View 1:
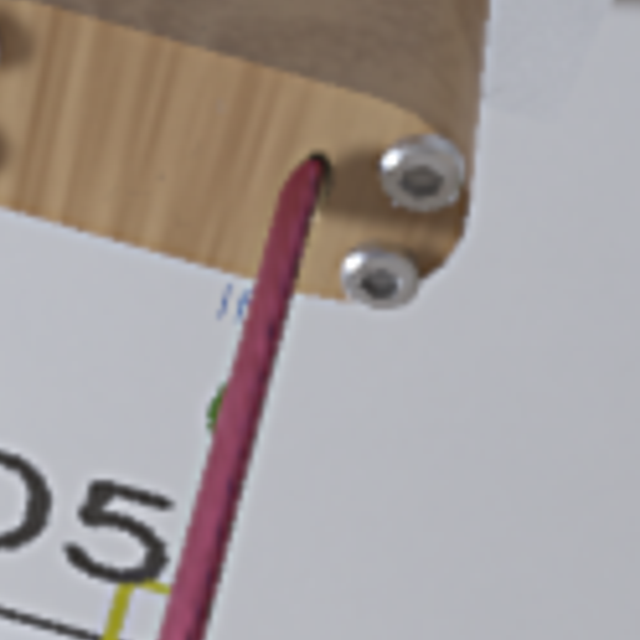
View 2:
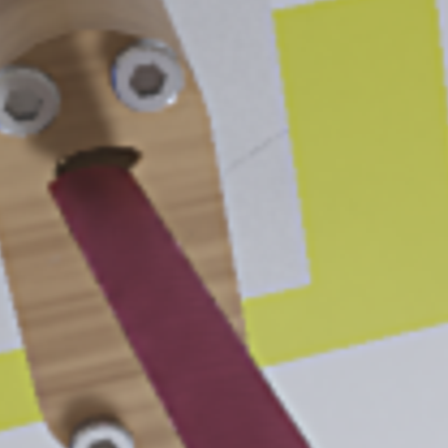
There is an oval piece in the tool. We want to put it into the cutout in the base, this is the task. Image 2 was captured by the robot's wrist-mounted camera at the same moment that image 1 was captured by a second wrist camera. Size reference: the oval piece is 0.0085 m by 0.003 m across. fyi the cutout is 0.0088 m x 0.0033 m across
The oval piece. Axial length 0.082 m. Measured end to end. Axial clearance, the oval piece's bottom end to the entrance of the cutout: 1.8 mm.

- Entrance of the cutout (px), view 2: [98, 163]
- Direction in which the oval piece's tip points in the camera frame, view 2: [-0.37, -0.41, 0.83]
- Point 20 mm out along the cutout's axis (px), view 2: [119, 254]
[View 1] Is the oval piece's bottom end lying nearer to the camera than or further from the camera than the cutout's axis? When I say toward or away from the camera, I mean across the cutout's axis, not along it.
Nearer
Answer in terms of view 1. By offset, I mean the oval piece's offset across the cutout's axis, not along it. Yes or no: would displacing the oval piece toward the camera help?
No
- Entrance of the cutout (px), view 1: [309, 191]
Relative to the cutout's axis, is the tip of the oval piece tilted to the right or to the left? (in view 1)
Right
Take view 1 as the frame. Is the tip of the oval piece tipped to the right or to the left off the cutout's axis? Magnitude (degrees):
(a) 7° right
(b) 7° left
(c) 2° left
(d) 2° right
d
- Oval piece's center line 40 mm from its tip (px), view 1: [196, 579]
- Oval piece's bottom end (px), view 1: [299, 191]
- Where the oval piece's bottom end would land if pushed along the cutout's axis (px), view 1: [302, 178]
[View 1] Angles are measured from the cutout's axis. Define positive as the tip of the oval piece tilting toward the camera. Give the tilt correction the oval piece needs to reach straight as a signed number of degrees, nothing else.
-8
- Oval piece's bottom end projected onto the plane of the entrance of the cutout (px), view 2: [88, 174]
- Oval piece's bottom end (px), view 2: [90, 181]
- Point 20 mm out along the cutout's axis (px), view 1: [277, 344]
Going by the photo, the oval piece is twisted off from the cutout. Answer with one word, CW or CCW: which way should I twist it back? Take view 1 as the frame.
CCW
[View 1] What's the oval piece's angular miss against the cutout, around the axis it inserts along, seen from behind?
7 degrees clockwise
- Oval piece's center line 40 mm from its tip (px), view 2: [212, 388]
